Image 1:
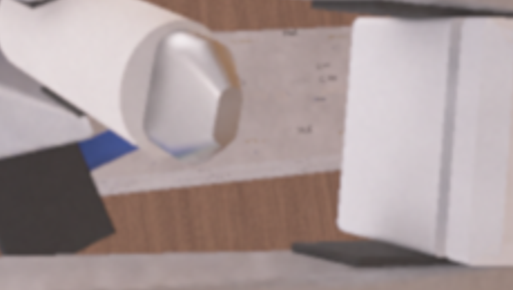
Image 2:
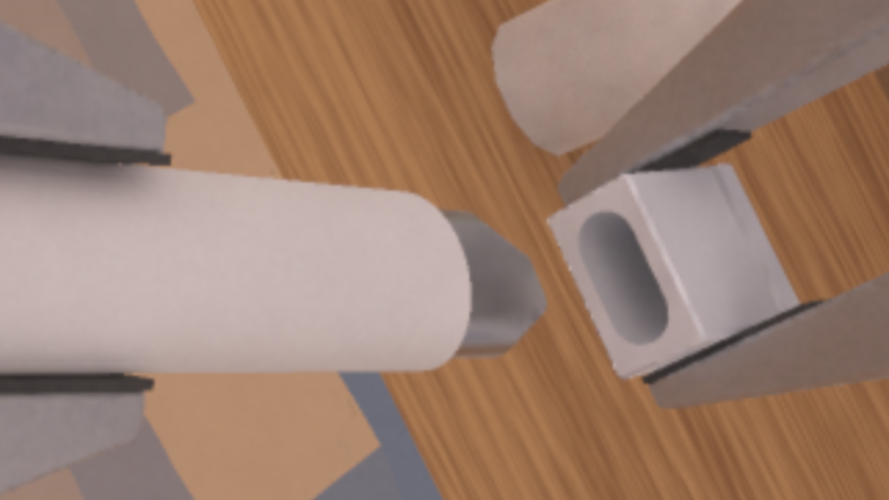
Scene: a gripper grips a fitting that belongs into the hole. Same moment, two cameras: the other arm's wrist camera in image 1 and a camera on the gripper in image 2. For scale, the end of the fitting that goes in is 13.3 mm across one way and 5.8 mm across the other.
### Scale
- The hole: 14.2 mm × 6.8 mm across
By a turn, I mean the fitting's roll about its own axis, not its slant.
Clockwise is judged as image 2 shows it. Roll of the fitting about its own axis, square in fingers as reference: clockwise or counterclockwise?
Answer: Counterclockwise

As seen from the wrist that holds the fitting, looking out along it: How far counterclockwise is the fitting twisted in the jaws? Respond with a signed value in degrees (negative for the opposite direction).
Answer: +31.3

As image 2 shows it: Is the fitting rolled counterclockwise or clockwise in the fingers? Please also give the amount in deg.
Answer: Counterclockwise, 31.3°

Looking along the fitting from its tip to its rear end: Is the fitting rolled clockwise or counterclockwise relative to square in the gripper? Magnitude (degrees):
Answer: Clockwise, 31.3°
